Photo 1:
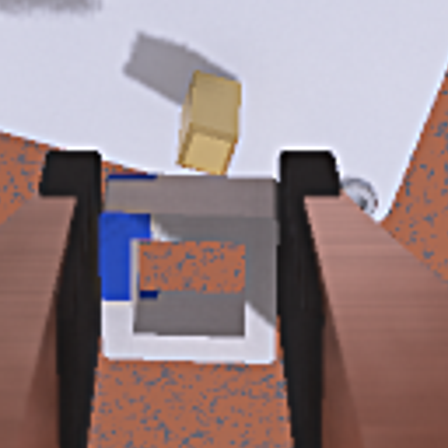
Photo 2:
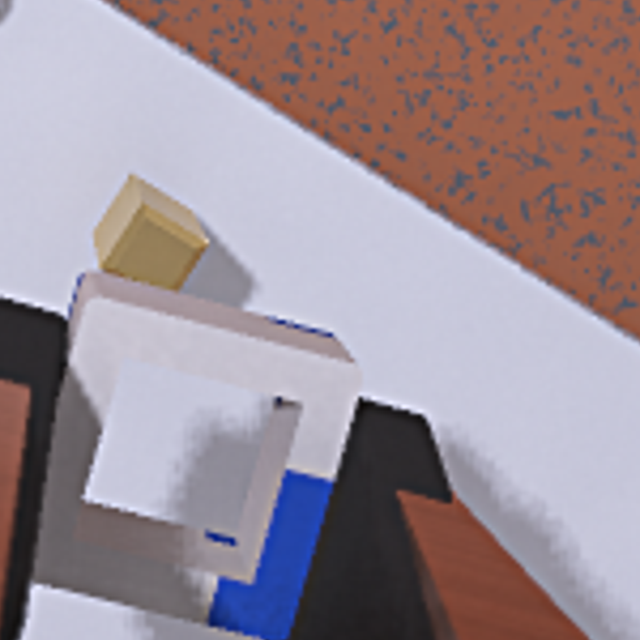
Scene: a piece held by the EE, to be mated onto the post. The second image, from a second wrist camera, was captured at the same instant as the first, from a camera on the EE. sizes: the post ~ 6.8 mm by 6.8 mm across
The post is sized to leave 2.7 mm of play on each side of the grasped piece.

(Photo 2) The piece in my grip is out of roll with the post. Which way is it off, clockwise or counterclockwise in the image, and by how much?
Counterclockwise, by 17°.
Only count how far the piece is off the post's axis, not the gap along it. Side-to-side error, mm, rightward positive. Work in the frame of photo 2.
-0.9 mm
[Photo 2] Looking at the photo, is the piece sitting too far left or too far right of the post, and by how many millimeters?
Too far left, 0.9 mm
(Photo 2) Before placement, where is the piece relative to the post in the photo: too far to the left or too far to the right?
It's too far to the left.
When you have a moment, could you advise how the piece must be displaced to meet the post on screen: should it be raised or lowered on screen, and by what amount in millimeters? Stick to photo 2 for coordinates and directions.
Raised, 5.5 mm
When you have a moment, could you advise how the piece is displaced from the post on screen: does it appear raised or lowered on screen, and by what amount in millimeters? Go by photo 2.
Lowered, 5.5 mm
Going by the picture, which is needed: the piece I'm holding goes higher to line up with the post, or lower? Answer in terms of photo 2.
higher
